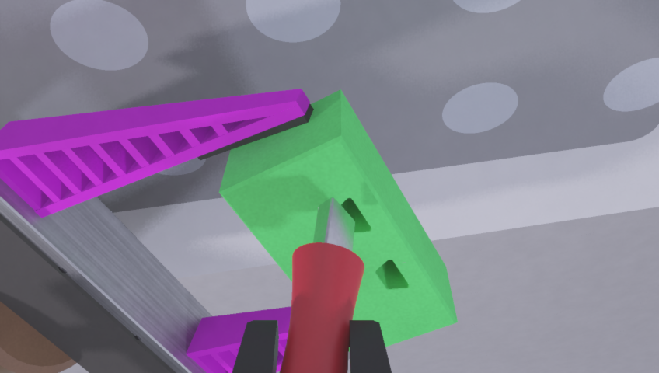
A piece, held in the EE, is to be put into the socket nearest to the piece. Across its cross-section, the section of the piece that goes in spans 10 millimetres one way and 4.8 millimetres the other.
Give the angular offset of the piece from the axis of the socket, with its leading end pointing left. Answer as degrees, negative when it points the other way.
-6.0
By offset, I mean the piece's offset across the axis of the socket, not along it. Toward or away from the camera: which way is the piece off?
Toward the camera
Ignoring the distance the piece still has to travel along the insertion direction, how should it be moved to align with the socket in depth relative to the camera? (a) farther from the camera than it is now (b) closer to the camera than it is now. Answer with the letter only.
a
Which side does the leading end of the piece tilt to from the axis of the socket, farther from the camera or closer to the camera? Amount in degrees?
Closer, 17.1°
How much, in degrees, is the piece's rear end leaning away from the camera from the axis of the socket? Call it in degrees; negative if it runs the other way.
17.1
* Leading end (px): [335, 211]
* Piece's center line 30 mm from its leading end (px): [317, 350]
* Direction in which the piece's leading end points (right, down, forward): [0.11, -0.80, 0.60]
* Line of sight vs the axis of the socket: 38.9°
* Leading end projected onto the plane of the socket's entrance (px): [335, 198]
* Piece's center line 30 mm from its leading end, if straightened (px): [334, 323]
